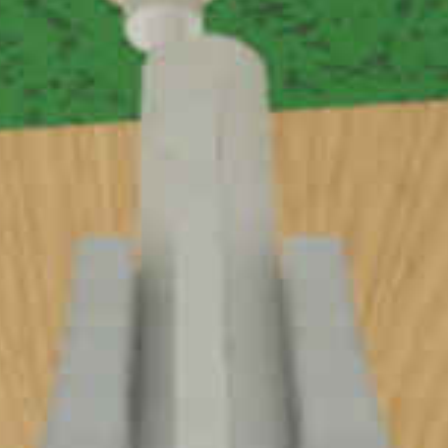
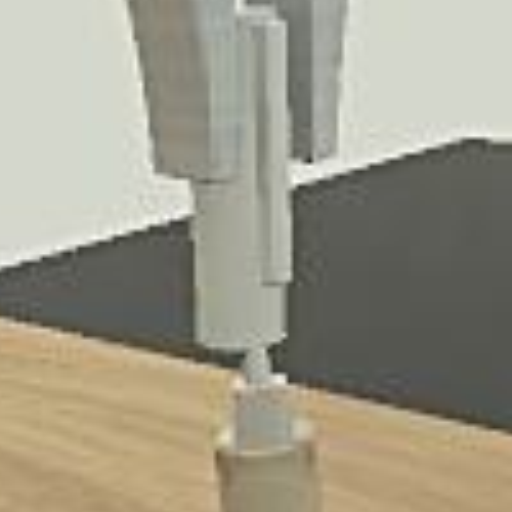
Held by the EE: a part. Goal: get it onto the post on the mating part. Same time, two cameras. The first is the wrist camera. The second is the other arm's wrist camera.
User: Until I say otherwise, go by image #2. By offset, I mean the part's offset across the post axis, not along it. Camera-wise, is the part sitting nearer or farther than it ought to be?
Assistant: nearer

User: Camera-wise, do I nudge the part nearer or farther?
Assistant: farther

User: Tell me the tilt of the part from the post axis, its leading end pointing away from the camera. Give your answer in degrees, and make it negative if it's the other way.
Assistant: 1

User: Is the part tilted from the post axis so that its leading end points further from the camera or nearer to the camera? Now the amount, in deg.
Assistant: Further, 1 degree

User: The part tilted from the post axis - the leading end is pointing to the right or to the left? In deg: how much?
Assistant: Left, 4 degrees
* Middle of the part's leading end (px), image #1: (203, 73)
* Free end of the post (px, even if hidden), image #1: (165, 69)
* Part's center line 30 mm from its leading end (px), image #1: (210, 347)
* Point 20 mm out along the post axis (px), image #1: (172, 239)
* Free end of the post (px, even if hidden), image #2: (254, 346)
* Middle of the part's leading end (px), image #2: (241, 339)
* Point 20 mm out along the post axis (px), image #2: (241, 211)
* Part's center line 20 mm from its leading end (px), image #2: (236, 200)
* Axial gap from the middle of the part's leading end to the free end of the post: 2.4 mm
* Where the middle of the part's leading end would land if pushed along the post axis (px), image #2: (243, 355)
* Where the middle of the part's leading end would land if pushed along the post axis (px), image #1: (202, 55)

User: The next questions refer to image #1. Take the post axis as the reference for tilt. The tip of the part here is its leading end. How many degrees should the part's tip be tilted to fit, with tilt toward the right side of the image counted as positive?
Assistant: -2°

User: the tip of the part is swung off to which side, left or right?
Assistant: right
